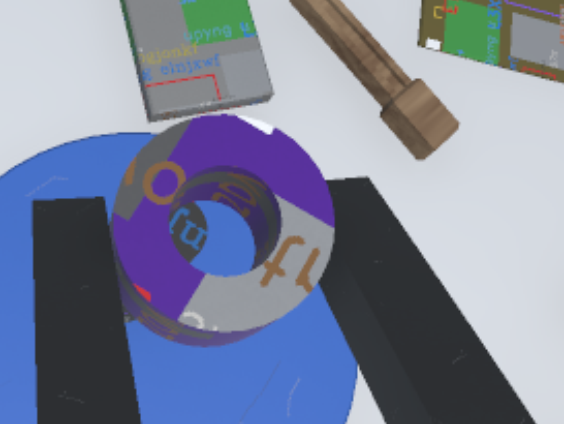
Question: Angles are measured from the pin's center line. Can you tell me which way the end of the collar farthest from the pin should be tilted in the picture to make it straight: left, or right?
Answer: Right
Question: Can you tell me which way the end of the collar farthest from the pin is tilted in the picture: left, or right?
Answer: Left
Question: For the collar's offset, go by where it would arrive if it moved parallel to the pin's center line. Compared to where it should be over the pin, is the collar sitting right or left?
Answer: right
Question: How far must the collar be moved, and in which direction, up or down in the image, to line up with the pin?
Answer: 3.9 mm up
